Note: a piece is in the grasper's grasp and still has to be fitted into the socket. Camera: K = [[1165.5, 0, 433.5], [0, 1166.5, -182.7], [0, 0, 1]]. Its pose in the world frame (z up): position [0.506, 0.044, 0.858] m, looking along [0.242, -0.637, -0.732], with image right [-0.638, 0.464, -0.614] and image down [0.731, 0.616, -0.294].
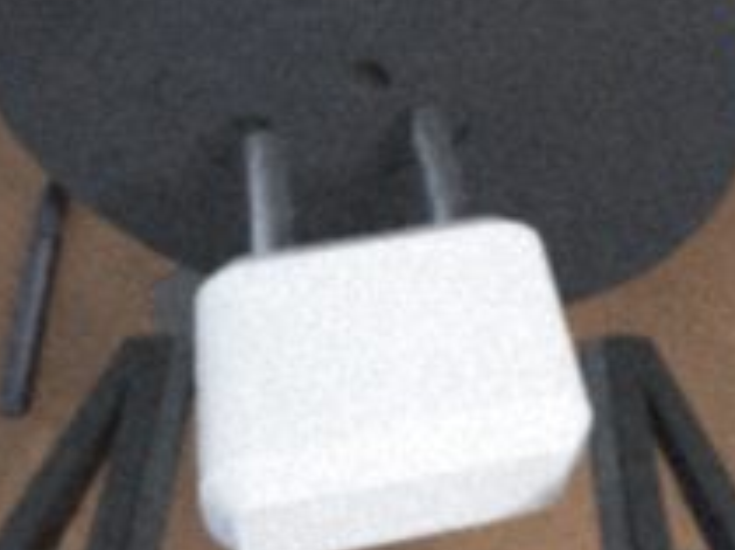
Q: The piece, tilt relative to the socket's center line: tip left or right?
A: left
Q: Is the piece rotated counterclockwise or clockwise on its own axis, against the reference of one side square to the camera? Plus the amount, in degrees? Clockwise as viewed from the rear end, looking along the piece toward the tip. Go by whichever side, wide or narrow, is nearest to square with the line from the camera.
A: 2.8° clockwise
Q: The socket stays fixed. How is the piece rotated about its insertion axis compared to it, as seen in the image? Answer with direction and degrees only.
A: clockwise 38.8 degrees
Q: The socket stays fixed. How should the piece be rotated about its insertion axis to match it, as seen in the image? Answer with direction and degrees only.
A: counterclockwise 38.8 degrees
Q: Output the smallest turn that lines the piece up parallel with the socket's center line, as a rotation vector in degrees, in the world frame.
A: [14, 2, -12]
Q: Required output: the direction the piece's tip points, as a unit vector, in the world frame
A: [-0.11, -0.95, -0.30]
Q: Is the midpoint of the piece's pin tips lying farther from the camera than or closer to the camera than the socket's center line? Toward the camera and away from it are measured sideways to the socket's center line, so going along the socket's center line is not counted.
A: closer
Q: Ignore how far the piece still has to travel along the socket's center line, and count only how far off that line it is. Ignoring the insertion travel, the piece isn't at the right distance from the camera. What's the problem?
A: It's too close to the camera.
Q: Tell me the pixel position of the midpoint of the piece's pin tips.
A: [346, 127]
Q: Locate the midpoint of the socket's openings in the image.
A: [308, 105]
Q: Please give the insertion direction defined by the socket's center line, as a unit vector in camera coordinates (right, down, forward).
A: [0.15, -0.57, 0.81]
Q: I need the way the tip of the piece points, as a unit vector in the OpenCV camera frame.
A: [-0.18, -0.57, 0.80]
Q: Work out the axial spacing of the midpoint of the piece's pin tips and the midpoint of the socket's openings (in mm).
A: 3.8
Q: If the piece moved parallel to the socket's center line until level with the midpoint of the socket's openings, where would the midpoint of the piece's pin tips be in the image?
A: [353, 102]
